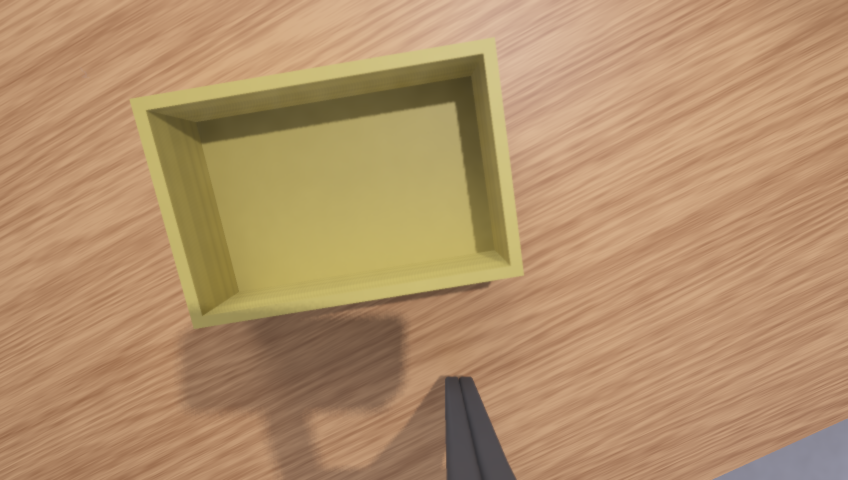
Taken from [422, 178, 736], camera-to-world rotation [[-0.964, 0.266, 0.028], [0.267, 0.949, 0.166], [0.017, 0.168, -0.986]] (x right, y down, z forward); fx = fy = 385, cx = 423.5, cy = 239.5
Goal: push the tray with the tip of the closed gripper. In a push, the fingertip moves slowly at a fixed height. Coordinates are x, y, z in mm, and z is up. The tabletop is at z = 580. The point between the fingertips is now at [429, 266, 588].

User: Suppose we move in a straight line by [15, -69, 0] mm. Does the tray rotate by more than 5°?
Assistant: No.
